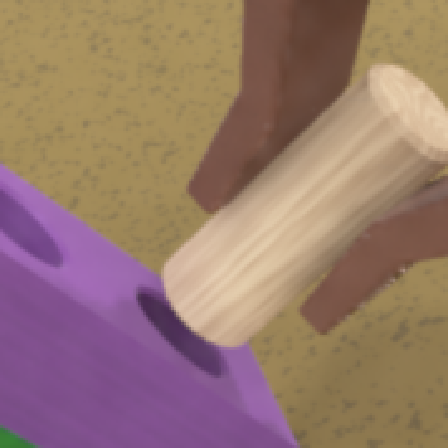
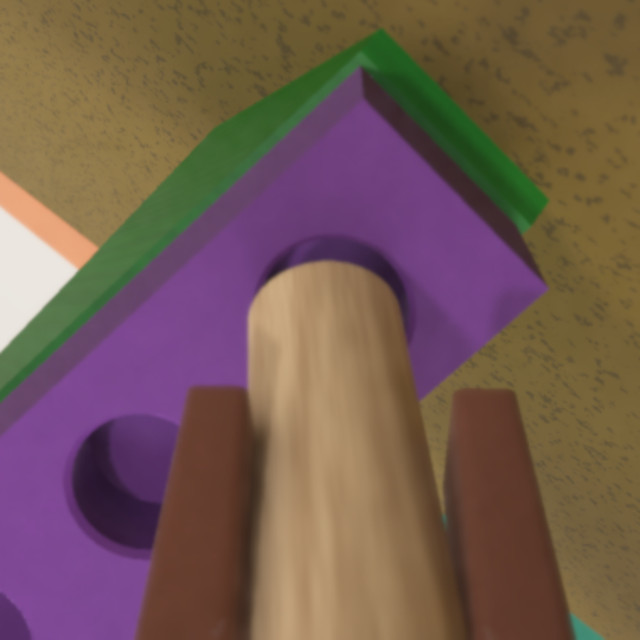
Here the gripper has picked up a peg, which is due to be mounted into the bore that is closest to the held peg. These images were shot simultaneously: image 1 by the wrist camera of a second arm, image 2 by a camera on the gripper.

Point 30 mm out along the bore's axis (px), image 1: (311, 205)
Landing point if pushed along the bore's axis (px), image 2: (324, 298)
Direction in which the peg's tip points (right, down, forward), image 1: [-0.69, 0.55, 0.47]
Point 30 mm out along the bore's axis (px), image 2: (330, 444)
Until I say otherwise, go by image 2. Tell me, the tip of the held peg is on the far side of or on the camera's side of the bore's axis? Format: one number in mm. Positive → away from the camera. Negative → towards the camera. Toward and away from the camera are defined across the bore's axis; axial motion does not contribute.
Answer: -2
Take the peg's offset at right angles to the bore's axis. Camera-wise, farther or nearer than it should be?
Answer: Nearer
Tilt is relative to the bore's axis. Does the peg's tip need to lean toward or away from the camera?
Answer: It needs to lean away from the camera.
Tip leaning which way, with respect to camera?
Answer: Toward the camera.
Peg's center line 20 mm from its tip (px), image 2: (338, 450)
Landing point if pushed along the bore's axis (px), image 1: (181, 326)
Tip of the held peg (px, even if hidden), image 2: (323, 315)
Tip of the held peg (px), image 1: (203, 304)
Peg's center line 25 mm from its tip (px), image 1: (302, 214)
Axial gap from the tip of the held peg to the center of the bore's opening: 5 mm
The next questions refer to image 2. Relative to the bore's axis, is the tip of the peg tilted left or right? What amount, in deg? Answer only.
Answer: 6 degrees left
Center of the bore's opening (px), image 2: (333, 313)
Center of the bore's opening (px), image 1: (182, 332)
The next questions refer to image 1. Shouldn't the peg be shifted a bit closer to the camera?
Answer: Yes
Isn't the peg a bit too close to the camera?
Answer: No
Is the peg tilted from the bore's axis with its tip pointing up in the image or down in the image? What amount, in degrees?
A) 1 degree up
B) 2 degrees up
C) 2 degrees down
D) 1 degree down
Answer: B
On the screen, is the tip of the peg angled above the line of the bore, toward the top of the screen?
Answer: Yes
